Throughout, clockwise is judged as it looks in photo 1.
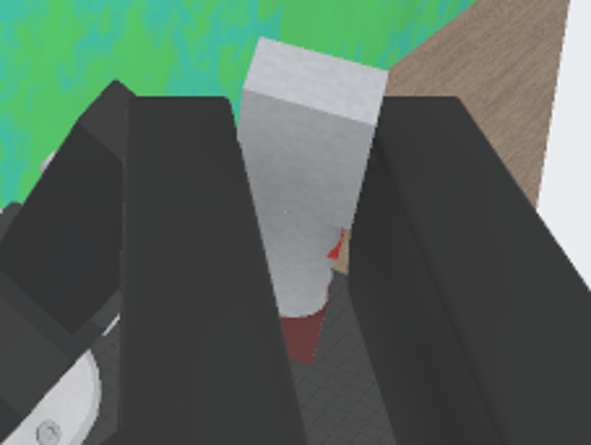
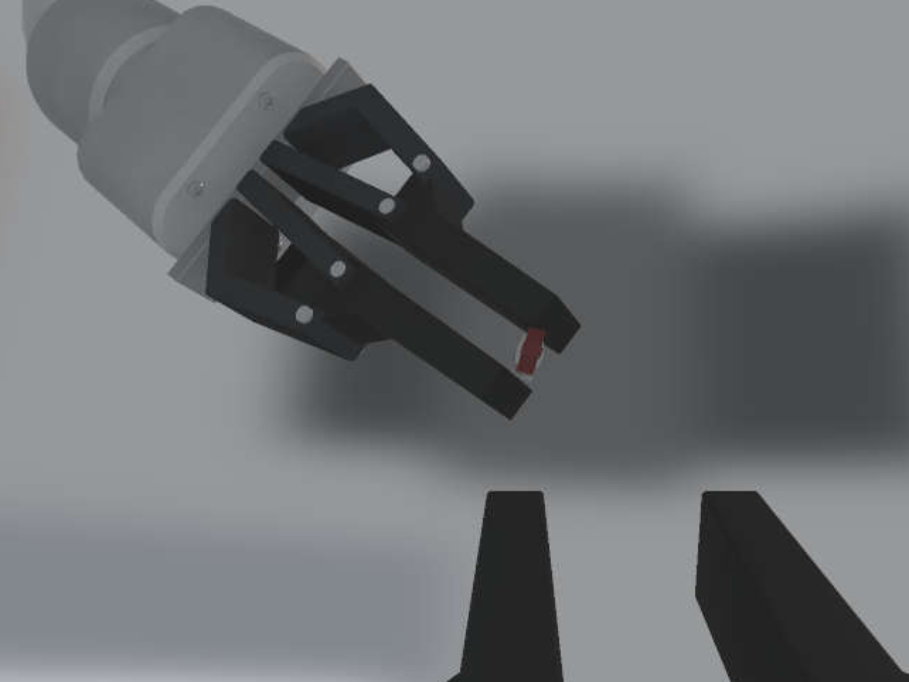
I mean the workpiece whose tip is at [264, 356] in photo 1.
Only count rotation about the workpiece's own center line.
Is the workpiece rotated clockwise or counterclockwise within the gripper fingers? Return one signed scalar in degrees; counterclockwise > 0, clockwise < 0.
-19
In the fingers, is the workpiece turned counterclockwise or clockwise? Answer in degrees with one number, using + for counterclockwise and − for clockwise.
-19
